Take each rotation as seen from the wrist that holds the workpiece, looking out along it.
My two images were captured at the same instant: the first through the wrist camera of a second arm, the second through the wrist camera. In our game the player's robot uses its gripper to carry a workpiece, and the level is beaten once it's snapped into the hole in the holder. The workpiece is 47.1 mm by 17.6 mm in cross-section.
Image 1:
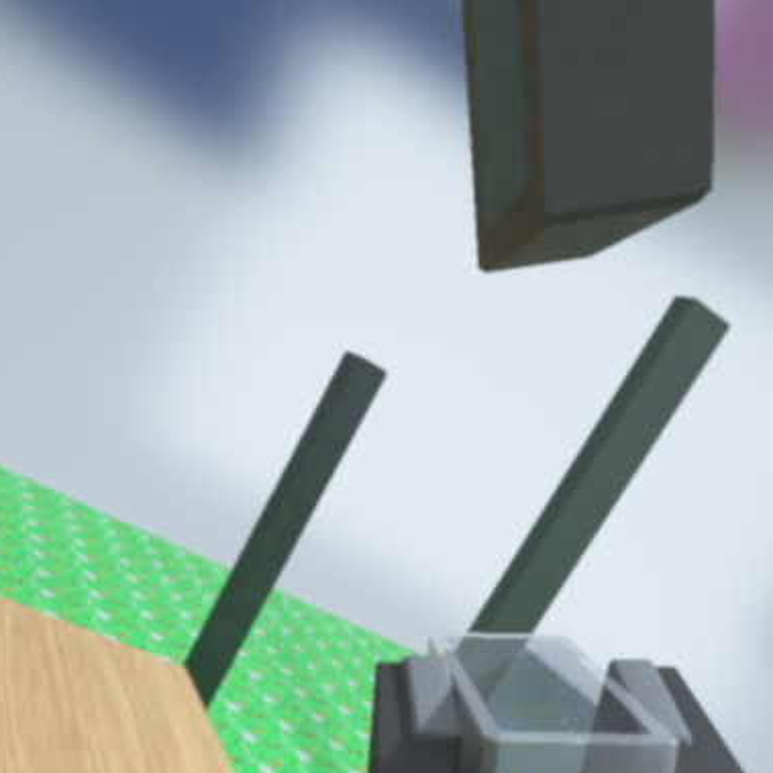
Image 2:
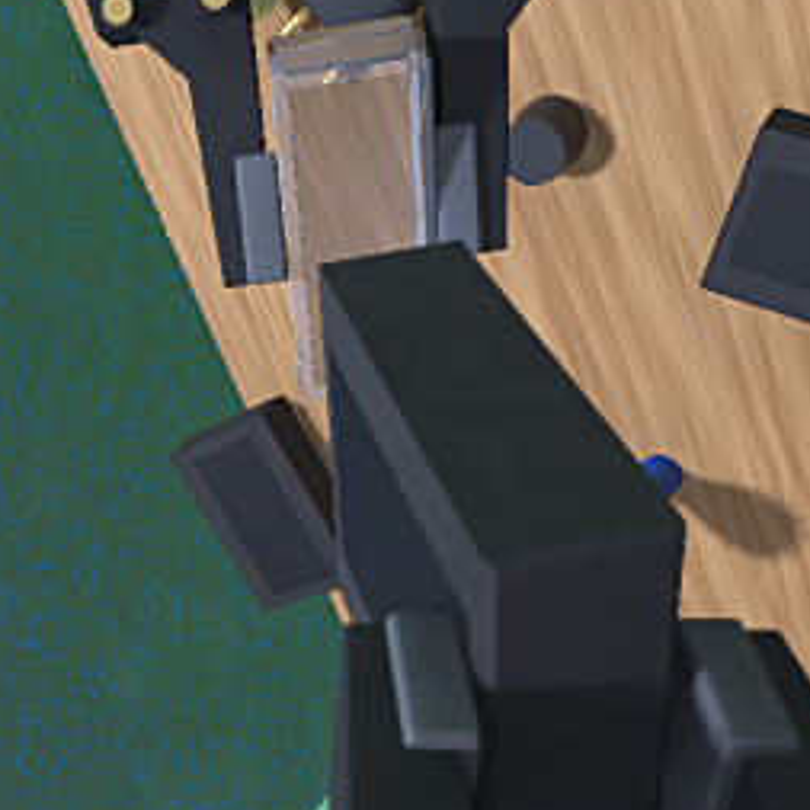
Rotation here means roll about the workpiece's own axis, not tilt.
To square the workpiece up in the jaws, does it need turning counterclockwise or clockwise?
Clockwise
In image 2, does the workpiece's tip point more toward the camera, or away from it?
Away
